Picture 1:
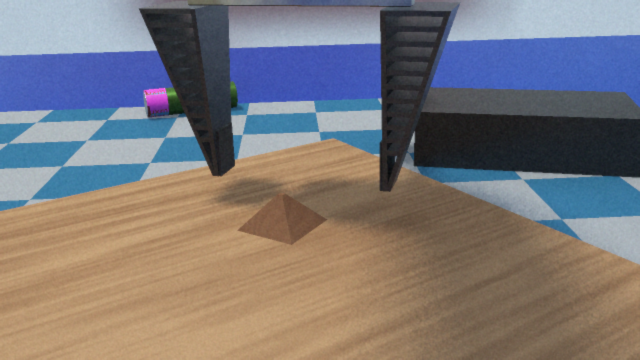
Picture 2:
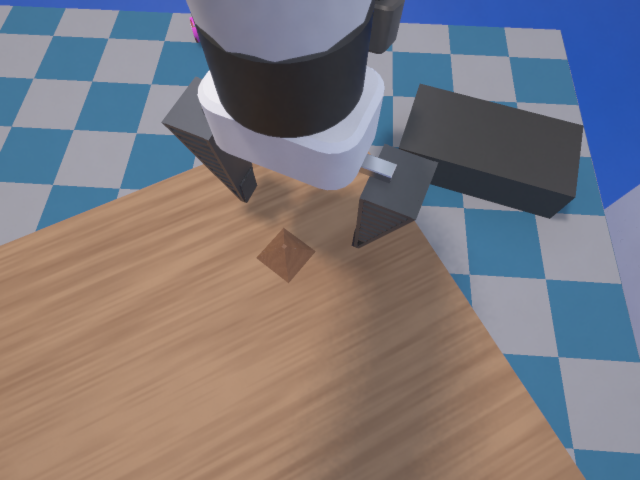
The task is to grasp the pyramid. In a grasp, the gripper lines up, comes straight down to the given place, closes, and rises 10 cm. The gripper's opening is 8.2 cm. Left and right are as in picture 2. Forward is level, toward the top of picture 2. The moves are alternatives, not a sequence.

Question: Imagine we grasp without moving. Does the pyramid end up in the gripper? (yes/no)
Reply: no

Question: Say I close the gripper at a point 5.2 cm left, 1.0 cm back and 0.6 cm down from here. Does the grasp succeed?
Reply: No.

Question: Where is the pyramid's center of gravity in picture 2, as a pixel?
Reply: (285, 252)
